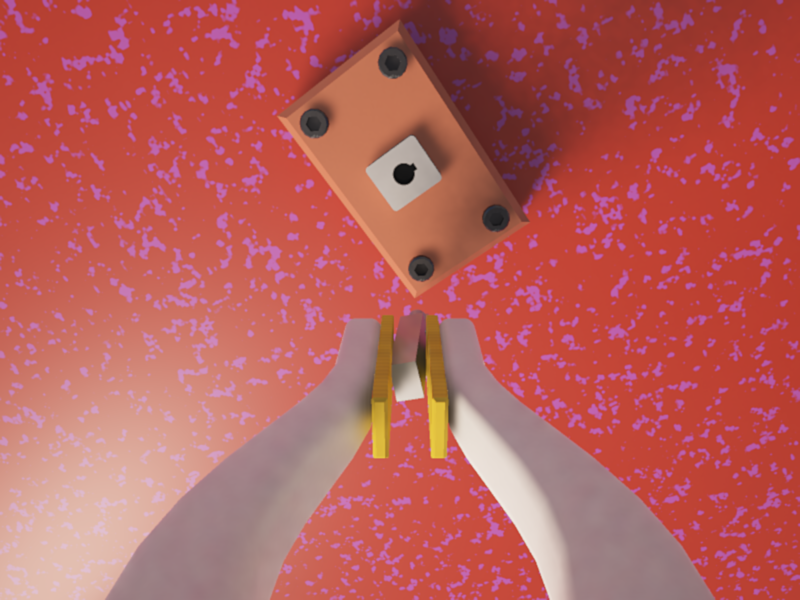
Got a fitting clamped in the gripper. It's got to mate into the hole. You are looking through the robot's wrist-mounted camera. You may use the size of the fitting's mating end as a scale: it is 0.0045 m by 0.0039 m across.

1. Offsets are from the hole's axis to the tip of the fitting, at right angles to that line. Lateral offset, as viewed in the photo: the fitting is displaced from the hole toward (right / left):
Right
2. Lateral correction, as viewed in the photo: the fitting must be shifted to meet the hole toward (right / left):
Left
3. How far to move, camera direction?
29.6 mm toward the camera.
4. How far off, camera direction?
29.6 mm too far from the camera.
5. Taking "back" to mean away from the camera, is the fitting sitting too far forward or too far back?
too far back
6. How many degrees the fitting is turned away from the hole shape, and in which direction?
23° clockwise
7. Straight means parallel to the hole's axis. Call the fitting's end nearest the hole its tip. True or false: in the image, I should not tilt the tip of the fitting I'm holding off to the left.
False
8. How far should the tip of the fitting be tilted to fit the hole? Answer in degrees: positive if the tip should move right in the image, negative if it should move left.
-5°
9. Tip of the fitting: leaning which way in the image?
Right
